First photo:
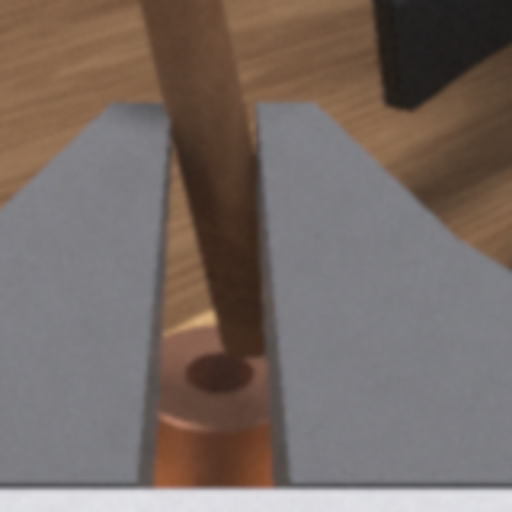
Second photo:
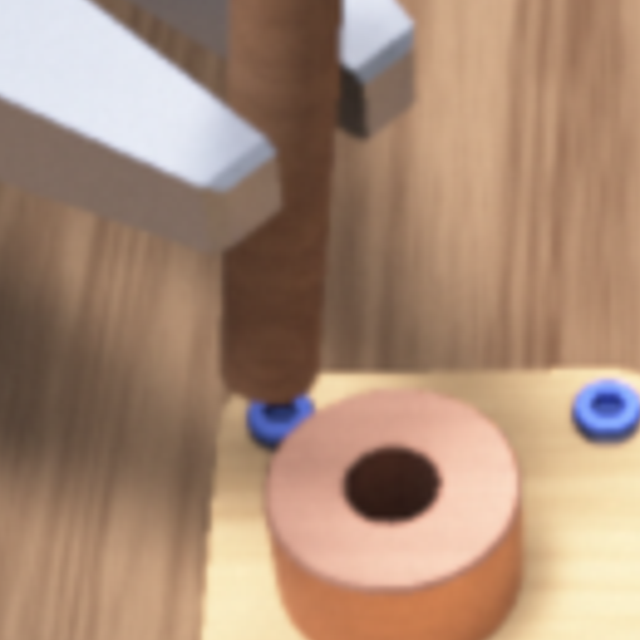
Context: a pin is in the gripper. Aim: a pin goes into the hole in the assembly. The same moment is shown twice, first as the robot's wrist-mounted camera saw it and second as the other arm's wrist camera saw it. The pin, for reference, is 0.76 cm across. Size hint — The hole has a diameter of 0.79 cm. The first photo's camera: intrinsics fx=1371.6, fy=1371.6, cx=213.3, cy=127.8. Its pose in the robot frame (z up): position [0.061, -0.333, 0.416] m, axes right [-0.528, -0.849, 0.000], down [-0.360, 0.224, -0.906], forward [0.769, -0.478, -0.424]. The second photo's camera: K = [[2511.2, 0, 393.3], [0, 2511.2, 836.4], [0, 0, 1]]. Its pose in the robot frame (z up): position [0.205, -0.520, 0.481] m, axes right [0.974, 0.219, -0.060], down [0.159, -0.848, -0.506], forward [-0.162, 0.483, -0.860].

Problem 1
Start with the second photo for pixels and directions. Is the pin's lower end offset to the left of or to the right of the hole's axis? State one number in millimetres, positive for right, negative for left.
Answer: -8.2

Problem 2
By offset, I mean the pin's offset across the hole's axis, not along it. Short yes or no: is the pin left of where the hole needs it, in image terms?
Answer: Yes

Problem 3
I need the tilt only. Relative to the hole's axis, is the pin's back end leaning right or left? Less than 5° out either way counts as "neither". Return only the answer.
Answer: right

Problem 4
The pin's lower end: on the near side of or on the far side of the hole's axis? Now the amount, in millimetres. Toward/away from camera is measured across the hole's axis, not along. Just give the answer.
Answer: 4.1 mm to the far side

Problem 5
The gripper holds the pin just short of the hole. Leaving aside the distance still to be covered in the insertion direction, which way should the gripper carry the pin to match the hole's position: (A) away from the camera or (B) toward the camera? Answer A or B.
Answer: B

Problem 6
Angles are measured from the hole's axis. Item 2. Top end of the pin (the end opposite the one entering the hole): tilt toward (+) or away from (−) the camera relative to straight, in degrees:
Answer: -8°

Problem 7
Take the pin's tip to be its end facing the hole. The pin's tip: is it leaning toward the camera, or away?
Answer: toward

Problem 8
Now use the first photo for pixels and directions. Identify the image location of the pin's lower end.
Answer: (256, 337)

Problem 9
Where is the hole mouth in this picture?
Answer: (219, 372)

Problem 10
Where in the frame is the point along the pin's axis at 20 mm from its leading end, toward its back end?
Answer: (218, 168)

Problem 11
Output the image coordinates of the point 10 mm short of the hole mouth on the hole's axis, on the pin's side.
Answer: (219, 296)

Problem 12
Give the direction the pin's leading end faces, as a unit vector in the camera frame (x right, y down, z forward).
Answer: [0.20, 0.89, 0.42]

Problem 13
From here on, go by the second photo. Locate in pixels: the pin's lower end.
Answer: (269, 370)

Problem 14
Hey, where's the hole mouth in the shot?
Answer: (391, 485)

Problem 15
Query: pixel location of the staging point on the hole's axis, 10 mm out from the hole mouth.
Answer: (383, 401)

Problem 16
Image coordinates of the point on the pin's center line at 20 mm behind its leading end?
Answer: (280, 148)

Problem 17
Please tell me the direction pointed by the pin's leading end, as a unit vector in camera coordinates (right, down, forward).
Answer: [-0.08, 0.63, 0.78]

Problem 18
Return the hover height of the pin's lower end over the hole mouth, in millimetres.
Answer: 10.3

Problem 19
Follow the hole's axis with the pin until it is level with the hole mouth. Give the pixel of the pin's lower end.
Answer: (282, 457)

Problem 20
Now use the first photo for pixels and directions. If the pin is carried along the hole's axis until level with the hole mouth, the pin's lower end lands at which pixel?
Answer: (255, 418)
